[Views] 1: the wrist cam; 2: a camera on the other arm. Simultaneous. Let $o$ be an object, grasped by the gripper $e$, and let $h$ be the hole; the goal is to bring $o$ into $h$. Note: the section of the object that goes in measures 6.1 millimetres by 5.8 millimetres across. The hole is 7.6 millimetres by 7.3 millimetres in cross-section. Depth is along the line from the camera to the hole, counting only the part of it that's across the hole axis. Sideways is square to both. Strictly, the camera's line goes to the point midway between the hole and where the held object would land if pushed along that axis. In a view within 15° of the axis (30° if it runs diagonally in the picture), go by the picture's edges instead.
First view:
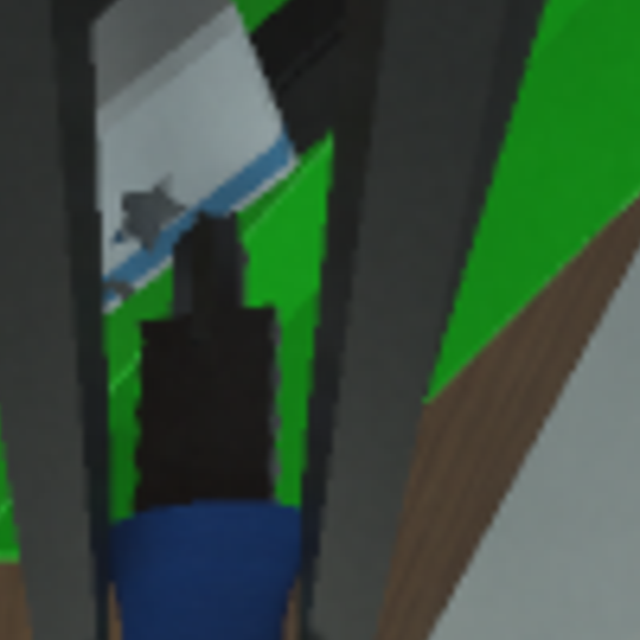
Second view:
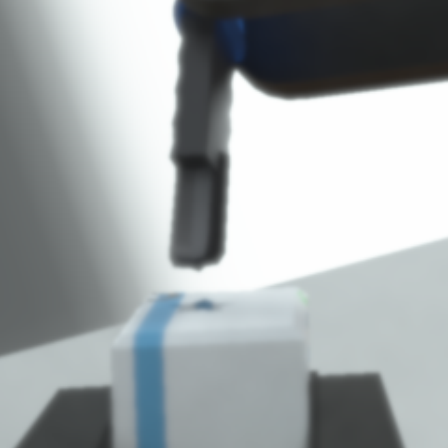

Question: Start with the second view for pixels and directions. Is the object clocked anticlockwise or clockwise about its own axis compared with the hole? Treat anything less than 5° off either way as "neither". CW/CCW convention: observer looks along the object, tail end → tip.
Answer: clockwise
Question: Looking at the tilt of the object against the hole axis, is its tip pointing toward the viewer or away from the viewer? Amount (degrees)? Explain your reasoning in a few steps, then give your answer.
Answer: If it were straight, the object would be seen about 81° from end-on
It's seen about 112° from end-on
Its tail end leans 112 - 81 = 31° away from the viewer, so its tip points toward the viewer
Answer: 31° toward
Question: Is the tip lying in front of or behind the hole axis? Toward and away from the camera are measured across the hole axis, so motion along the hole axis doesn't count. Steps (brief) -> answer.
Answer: The second view: tip at (194, 264), hole at (201, 305)
The first view: tip at (212, 228), hole at (148, 215)
Let g be the gap along the axis, d the offset away from the second view's camera, and s the offset to the right in the second view
s ≈ -0.6 mm
In the second view it looks 4.3 mm out along the axis: 0.98 g + 0.19 d = 4.3
In the first view it looks 3.2 mm across the axis (right is positive): -1.0 d + 0.05 s = 3.2
Solving: g = 5.0 mm, d = -3.2 mm
Answer: in front
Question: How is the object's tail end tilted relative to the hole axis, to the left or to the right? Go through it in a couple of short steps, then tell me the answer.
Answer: Tip at (194, 264)
20 mm back along its center line: (205, 95)
If it were straight, that would be at (188, 69)
The difference has a component of 16.5 px to the right
At about 9.64 px/mm, that's 16.5 / 9.64 = 1.7 mm
Its tail end leans asin(1.7 / 20) = 5° that way, so its tip points to the left
Answer: right
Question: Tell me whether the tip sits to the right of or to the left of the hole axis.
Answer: left
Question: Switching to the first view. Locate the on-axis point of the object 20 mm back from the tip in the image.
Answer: (207, 438)
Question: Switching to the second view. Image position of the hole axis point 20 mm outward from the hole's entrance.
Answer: (195, 116)
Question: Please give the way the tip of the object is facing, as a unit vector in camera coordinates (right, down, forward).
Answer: [0.05, 0.88, -0.48]
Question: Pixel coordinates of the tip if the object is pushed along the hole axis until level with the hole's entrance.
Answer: (195, 312)
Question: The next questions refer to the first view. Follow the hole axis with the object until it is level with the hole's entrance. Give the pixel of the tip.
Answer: (182, 191)
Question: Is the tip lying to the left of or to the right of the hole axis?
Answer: right
